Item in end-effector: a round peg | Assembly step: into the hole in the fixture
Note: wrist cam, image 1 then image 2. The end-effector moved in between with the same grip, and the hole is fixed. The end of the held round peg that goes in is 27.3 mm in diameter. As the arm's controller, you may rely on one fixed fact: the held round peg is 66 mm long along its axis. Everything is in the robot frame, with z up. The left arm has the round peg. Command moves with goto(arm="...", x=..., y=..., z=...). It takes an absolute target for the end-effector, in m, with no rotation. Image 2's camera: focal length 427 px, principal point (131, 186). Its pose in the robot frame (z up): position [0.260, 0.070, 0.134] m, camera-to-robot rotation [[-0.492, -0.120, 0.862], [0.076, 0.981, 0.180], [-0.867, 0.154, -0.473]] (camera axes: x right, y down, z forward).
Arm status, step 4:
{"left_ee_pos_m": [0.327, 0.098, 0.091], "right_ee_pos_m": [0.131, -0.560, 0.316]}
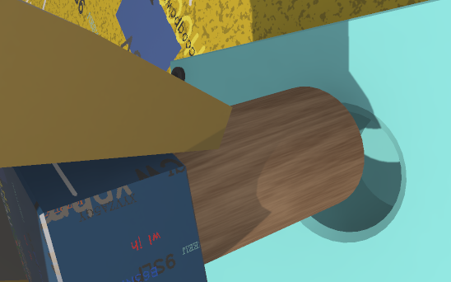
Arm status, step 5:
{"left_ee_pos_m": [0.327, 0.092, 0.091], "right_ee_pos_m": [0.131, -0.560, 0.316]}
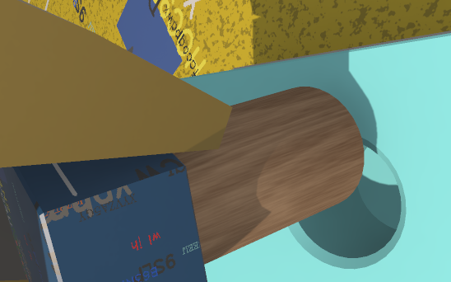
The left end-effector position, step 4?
[0.327, 0.098, 0.091]
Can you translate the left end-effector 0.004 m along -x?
goto(arm="left", x=0.323, y=0.092, z=0.091)
